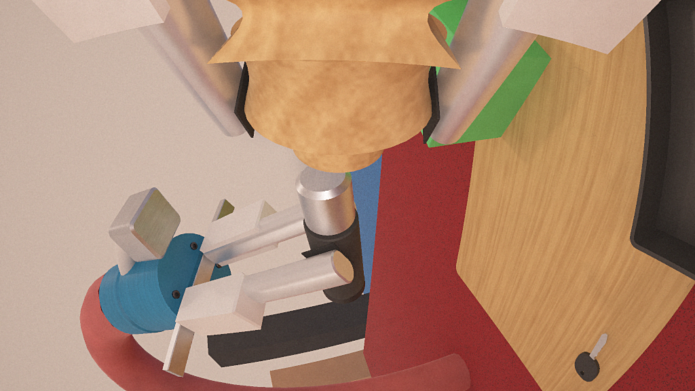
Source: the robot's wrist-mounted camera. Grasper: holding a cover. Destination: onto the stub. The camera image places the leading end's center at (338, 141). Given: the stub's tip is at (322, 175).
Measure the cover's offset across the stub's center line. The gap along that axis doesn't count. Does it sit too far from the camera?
No.
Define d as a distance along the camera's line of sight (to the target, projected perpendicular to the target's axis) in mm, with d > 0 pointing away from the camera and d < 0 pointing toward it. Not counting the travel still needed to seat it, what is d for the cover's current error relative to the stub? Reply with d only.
-10
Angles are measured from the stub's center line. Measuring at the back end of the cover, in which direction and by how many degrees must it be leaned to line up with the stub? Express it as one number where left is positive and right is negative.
+6°
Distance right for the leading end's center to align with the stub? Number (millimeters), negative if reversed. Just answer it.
-7
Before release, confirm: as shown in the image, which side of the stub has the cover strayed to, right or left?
Right
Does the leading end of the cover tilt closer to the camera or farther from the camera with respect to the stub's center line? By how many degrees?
farther, 4°
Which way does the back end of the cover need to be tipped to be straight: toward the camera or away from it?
The back end needs to be tipped away from the camera.
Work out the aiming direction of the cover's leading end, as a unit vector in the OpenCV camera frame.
[-0.02, 0.67, 0.74]
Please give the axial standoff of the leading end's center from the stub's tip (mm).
21 mm
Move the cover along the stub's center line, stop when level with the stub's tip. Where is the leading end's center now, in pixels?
(345, 192)
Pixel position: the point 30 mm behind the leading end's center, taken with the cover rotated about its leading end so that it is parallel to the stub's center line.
(325, 42)
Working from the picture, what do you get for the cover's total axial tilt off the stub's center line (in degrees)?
7°
